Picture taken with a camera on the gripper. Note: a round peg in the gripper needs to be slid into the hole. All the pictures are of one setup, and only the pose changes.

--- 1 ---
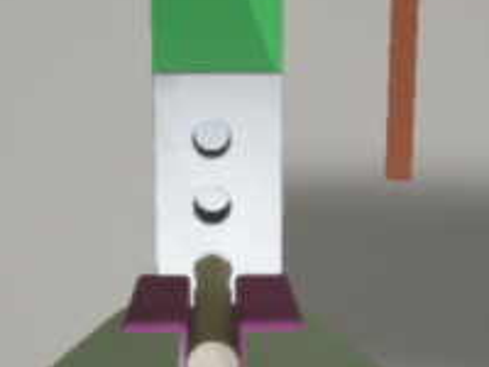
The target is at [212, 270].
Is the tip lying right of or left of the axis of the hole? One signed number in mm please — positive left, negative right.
0.0

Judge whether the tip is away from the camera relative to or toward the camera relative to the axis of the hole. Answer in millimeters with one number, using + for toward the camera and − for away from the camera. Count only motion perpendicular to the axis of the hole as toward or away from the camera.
0.0
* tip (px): [212, 271]
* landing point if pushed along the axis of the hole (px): [212, 270]

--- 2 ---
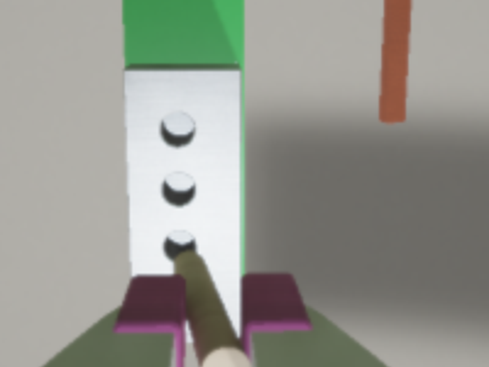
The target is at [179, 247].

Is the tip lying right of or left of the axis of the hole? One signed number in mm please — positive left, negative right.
-2.4

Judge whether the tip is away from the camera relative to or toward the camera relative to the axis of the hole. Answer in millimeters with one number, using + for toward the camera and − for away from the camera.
2.0
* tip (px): [189, 267]
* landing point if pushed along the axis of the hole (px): [191, 239]

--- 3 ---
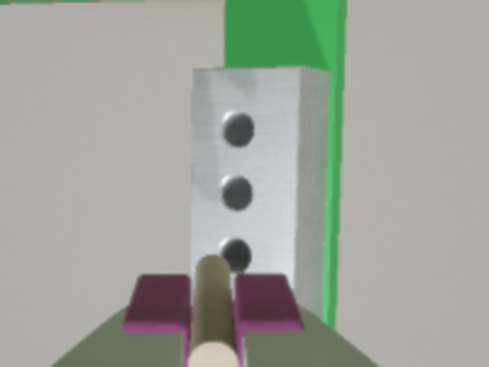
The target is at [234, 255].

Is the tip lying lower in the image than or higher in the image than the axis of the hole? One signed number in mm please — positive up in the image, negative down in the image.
-1.9

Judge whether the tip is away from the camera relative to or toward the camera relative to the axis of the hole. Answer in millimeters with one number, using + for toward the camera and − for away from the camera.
-0.5
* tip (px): [212, 271]
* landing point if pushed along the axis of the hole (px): [234, 264]

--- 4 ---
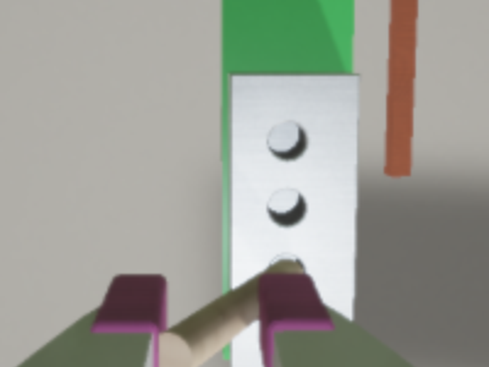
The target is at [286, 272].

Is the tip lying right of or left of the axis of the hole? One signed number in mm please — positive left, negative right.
0.0

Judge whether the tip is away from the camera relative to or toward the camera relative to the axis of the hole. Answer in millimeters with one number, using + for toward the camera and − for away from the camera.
0.0
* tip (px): [287, 274]
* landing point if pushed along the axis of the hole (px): [286, 272]

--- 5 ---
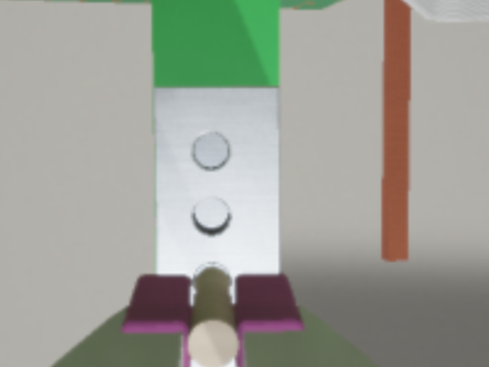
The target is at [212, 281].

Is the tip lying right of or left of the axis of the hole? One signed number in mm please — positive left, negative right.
-0.1

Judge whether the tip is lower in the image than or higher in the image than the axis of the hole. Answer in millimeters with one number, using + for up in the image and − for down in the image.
-0.1
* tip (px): [212, 283]
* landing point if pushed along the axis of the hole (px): [212, 282]

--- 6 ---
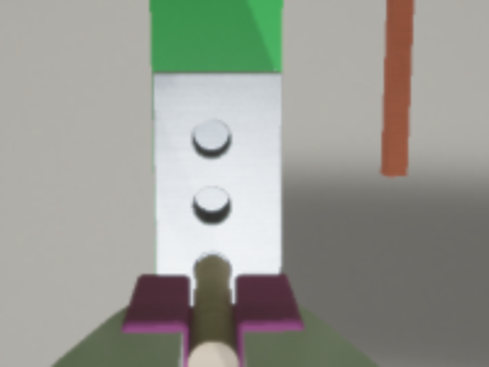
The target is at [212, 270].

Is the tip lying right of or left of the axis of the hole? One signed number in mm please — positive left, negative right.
0.0

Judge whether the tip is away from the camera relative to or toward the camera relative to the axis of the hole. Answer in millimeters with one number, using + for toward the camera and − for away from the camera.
0.0
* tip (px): [212, 271]
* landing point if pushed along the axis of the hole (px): [212, 270]

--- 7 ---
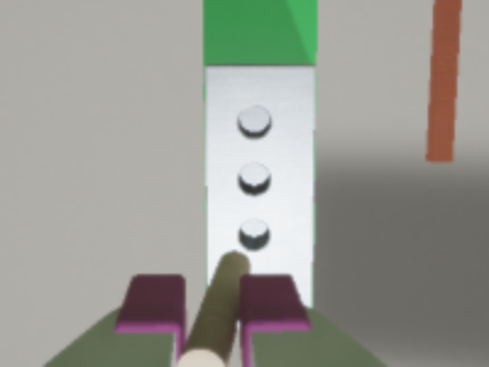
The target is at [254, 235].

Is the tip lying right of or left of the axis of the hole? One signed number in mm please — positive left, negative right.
3.7

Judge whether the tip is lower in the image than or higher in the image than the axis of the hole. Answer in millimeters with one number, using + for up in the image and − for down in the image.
0.6
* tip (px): [234, 266]
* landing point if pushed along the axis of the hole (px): [237, 233]

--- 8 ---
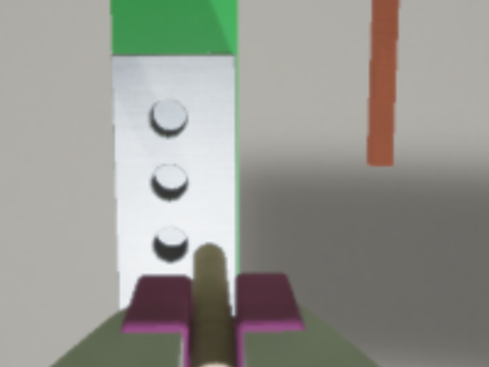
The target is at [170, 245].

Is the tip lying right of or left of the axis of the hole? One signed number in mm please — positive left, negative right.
-7.8

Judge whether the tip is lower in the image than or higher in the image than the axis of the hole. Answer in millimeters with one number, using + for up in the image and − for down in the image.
-0.7
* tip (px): [209, 258]
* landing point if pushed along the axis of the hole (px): [208, 248]
